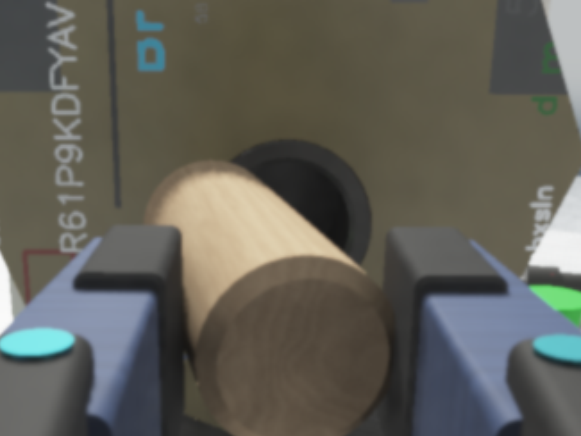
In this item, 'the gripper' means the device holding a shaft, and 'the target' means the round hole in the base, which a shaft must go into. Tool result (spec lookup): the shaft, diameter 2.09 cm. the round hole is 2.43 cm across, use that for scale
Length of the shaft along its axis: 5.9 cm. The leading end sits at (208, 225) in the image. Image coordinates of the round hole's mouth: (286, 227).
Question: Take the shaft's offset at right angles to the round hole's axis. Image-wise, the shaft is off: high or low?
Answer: High

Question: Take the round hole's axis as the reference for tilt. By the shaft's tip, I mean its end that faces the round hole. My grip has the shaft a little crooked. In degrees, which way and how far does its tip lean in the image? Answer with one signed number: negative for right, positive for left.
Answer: 12.0°

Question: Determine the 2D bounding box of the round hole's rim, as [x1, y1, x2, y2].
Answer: [223, 164, 349, 287]

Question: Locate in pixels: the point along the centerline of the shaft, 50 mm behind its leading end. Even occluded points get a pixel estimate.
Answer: (281, 331)

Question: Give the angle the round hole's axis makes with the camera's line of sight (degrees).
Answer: 12.6°

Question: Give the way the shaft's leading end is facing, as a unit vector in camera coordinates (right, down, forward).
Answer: [-0.18, -0.34, 0.92]

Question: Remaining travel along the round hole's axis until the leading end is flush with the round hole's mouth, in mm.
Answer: Can't tell exactly from nearly end-on: about 16 to 35 mm. A side view would help.

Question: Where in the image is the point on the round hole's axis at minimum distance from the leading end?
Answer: (292, 269)

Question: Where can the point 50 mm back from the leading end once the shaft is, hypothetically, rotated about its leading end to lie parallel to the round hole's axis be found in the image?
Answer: (183, 327)

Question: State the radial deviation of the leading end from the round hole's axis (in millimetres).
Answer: 15 mm
